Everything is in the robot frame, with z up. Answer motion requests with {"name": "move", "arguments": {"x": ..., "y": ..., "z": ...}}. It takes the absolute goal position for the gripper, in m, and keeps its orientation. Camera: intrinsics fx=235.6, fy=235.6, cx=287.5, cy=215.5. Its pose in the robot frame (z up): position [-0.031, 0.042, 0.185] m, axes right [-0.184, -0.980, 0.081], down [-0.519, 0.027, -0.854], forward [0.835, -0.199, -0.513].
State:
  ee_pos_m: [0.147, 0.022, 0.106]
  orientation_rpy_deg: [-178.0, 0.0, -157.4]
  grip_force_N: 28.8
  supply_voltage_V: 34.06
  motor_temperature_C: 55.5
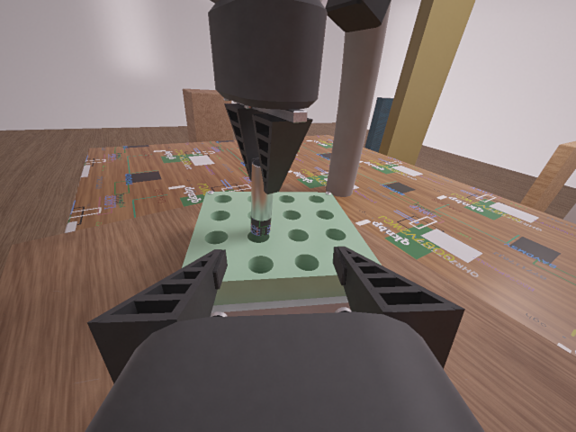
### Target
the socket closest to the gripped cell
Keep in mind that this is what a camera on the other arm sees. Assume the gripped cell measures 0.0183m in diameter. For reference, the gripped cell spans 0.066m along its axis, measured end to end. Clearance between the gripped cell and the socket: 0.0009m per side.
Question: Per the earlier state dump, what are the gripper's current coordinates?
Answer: [0.147, 0.022, 0.106]
